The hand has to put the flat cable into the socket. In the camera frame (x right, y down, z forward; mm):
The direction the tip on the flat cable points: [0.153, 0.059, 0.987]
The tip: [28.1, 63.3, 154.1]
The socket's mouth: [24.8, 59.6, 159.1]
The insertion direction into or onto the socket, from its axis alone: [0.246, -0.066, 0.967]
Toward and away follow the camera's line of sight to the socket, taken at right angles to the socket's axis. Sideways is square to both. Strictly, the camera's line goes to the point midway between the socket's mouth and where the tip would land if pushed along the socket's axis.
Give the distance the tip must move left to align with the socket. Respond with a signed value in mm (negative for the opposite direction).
4.9
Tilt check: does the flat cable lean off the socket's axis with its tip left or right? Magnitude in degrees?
left, 4.1°
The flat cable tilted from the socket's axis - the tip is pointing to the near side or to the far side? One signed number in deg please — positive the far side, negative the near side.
8.0
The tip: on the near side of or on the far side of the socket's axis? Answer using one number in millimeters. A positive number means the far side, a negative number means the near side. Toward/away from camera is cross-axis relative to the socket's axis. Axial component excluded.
2.6
